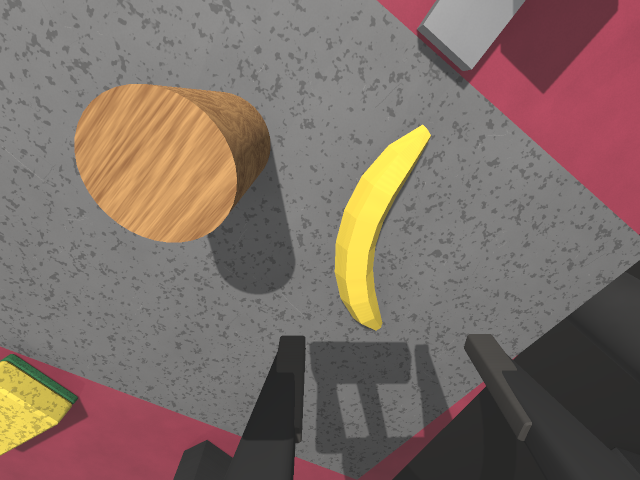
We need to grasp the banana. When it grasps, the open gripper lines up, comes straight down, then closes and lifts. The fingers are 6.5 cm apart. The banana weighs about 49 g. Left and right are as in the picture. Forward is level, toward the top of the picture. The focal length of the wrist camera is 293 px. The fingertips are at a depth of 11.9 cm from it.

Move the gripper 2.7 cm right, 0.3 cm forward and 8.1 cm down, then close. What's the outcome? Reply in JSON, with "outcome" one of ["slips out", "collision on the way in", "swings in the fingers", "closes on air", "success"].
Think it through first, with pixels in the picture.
Open fingertips: [351, 246] and [450, 246]
Their height above the table: 1.1 cm
Way in: a finger hits the banana at [347, 250].
Answer: {"outcome": "collision on the way in"}
